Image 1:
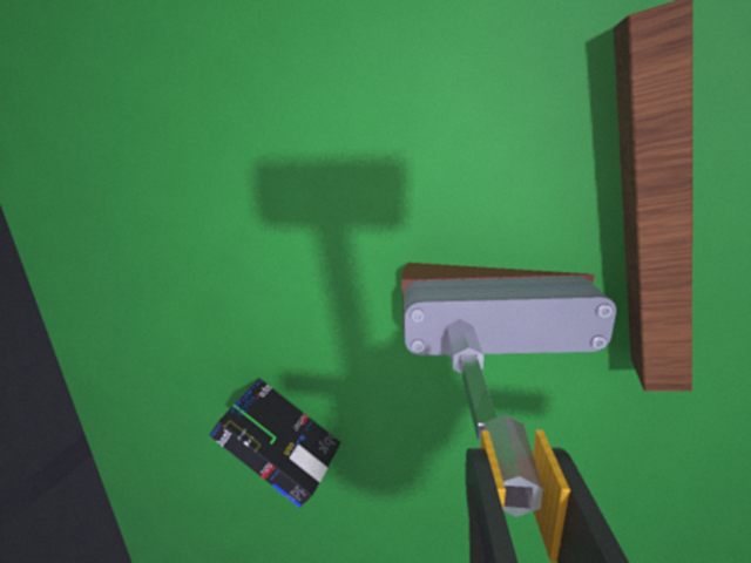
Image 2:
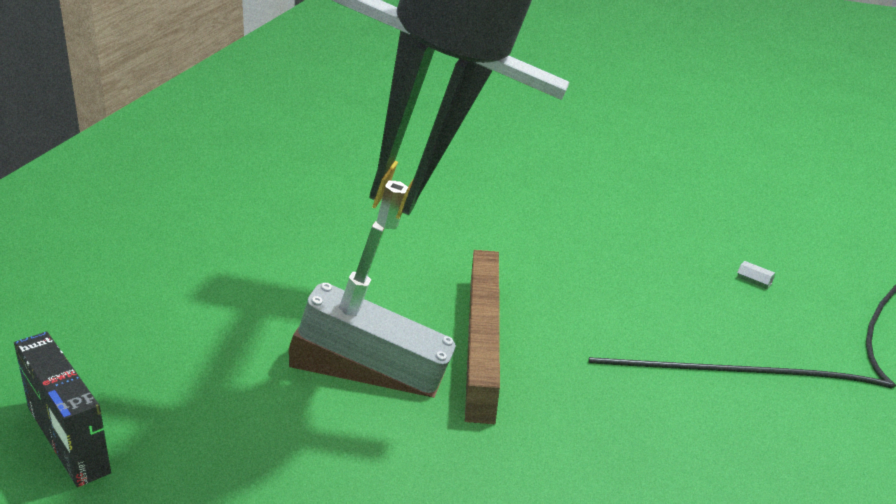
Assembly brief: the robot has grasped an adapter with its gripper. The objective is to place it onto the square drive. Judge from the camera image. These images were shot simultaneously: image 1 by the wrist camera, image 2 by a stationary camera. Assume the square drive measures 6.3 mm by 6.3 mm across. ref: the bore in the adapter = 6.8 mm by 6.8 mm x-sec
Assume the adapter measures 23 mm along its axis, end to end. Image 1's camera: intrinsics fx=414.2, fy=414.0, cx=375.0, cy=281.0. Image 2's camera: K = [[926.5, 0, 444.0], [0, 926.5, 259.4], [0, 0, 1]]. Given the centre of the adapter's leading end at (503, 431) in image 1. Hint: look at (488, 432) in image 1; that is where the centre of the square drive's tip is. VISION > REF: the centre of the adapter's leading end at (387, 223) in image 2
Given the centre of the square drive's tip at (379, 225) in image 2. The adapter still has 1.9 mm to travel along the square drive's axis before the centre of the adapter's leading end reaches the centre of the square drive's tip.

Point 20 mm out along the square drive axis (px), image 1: (505, 490)
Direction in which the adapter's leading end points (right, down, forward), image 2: [-0.25, 0.83, 0.50]
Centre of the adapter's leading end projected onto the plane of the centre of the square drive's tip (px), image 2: (386, 226)
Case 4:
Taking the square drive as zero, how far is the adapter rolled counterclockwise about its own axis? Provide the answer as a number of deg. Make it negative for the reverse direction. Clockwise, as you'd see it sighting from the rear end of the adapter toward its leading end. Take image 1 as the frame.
0
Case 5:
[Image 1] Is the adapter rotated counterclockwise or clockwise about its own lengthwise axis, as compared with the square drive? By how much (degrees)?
0°
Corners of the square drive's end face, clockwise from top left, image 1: (478, 424), (500, 424), (498, 441), (477, 441)
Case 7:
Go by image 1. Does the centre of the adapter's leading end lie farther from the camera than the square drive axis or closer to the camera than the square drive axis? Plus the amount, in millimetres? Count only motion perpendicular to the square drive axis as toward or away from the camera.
Closer, 1.0 mm
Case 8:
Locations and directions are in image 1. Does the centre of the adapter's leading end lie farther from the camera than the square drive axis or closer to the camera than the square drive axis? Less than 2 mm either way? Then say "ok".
ok
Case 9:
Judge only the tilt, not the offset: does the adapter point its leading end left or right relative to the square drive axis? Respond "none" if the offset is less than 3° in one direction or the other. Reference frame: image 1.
Right
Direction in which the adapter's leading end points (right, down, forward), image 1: [0.14, -0.35, 0.93]
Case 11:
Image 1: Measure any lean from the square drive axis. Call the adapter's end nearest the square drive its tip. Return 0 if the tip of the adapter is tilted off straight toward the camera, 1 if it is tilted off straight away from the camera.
1
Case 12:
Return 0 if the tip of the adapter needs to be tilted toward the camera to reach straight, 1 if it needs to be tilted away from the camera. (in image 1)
0
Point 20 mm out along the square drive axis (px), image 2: (389, 195)
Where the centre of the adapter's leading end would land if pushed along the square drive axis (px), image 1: (501, 426)
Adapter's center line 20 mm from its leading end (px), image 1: (515, 487)
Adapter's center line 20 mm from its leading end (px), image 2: (395, 191)
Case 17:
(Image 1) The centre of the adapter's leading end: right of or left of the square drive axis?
Right
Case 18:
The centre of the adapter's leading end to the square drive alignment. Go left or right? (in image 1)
Left
